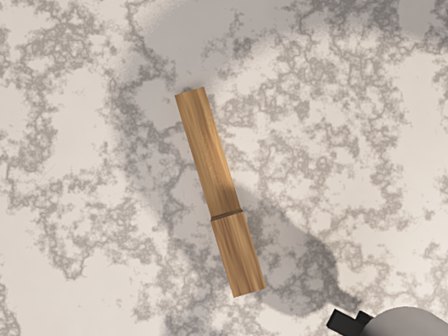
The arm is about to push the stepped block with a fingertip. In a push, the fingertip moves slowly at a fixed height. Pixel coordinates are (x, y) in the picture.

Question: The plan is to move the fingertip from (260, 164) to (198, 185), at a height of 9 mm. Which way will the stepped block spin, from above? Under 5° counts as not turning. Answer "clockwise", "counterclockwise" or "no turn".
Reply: counterclockwise
